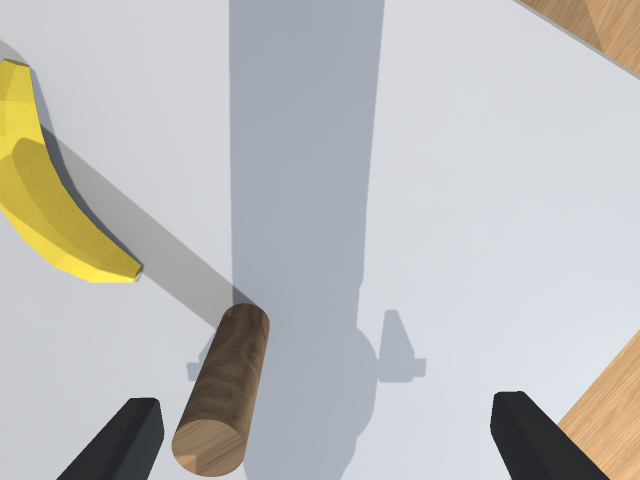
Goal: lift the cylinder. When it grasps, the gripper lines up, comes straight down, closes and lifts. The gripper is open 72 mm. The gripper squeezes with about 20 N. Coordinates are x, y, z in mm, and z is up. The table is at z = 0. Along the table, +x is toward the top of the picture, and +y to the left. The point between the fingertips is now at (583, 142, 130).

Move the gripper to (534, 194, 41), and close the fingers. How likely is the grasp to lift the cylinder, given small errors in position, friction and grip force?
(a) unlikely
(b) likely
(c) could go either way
b

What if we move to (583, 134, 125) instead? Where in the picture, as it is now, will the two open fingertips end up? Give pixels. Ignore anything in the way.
(207, 402) and (523, 396)

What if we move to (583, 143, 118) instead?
(176, 382) and (470, 377)

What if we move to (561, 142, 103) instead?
(201, 414) and (448, 409)

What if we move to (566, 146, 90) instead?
(199, 372) and (427, 368)
